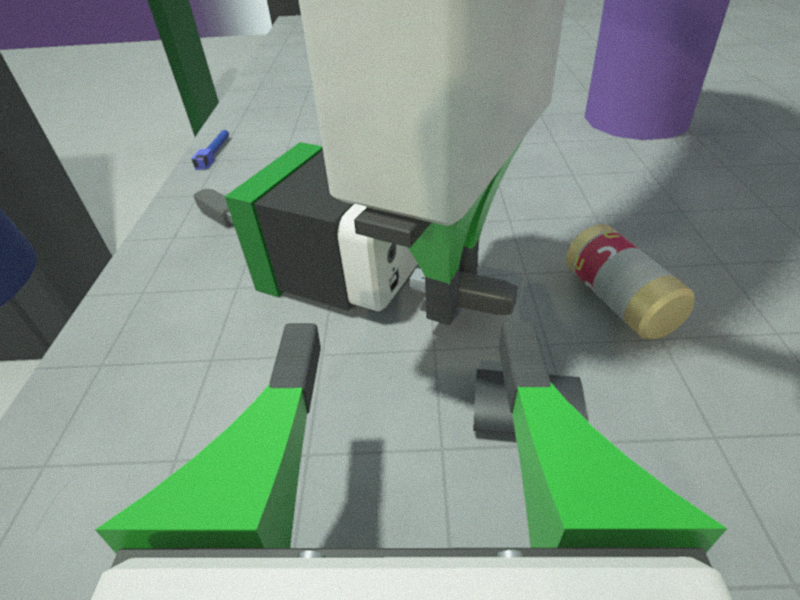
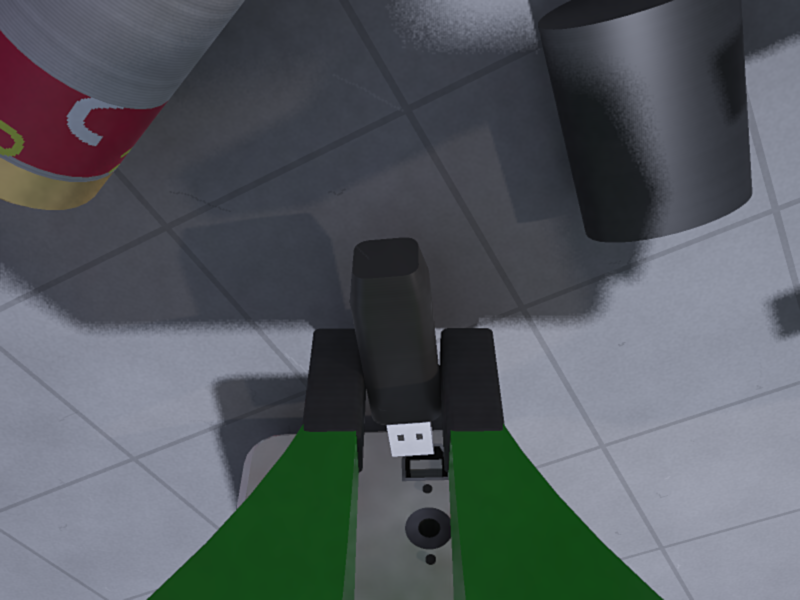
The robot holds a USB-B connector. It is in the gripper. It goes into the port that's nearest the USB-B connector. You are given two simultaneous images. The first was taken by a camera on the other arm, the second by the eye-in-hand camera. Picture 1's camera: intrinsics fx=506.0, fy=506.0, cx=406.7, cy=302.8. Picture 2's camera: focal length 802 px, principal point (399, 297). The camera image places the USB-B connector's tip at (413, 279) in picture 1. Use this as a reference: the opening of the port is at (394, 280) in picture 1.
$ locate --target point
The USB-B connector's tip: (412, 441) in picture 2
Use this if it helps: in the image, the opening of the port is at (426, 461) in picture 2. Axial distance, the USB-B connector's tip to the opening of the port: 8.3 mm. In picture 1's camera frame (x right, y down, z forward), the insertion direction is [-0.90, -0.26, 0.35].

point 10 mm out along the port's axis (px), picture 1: (414, 286)
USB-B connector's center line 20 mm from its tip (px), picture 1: (455, 288)
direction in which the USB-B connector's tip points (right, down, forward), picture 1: [-0.93, -0.20, 0.30]
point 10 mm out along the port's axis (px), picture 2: (425, 430)
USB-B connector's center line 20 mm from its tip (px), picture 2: (402, 370)
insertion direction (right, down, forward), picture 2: [0.03, 0.76, 0.65]
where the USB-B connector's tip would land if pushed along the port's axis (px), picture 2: (413, 467)
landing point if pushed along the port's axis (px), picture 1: (396, 275)
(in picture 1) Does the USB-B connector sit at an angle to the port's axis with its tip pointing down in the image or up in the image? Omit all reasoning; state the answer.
down
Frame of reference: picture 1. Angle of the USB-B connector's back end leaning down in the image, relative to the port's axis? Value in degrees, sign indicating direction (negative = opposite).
-3
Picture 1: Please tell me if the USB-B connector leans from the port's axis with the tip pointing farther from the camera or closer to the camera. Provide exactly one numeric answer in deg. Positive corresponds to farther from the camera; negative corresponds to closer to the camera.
-3
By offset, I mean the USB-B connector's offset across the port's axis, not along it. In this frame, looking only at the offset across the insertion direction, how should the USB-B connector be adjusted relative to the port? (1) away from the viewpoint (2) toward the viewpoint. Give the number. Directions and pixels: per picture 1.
2
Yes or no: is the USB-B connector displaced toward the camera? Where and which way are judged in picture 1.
No
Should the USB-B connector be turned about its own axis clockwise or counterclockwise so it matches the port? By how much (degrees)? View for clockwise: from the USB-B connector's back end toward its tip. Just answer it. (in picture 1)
1° counterclockwise
